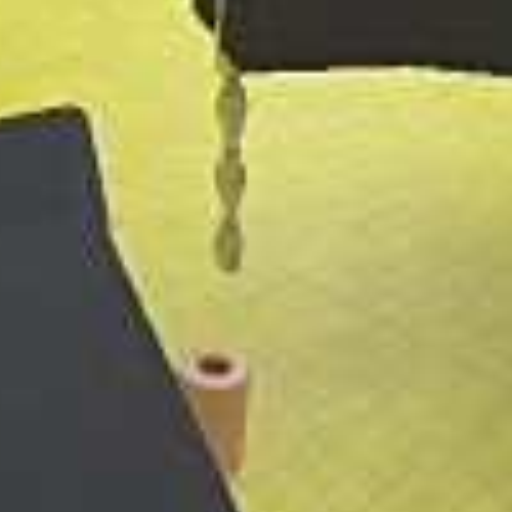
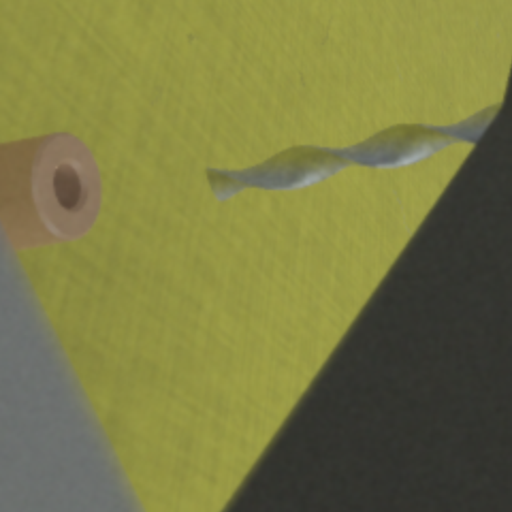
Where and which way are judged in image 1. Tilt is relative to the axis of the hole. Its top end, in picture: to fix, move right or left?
right
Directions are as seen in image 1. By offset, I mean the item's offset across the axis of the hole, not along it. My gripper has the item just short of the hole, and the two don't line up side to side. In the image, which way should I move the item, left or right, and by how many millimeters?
Left, 1 mm
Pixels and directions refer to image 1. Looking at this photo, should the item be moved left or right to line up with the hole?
It should be moved left.
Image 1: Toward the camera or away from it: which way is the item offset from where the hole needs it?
Away
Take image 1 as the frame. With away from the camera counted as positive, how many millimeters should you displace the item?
-3 mm
